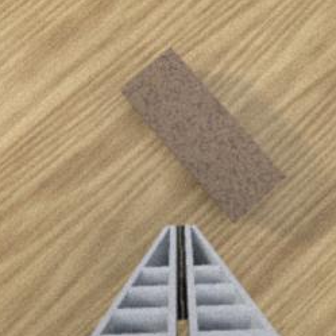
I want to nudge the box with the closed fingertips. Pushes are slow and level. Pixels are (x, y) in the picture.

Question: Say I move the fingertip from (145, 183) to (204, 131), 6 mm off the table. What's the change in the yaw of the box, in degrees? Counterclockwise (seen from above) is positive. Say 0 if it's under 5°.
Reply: 0
